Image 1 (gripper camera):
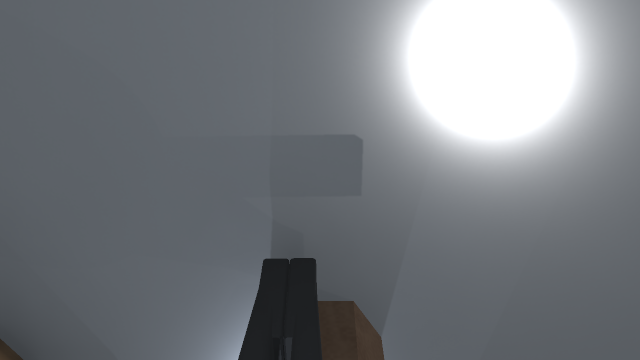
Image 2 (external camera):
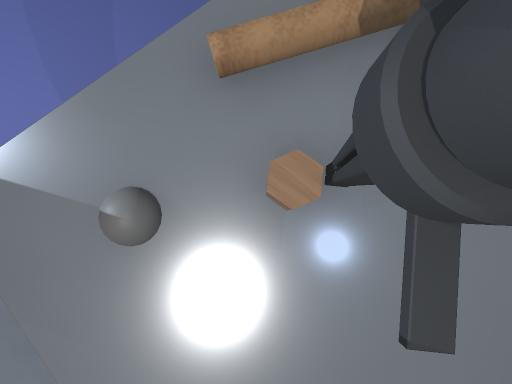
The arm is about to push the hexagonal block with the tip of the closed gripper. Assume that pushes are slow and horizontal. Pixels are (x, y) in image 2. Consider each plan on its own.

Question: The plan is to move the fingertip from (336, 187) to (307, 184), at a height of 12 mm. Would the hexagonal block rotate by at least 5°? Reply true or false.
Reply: false

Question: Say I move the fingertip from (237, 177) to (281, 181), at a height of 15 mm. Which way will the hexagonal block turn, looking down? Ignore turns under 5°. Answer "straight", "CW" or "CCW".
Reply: straight

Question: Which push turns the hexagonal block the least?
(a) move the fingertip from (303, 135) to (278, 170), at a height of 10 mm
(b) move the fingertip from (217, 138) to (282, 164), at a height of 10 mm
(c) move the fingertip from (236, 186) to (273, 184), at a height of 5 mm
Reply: (c)
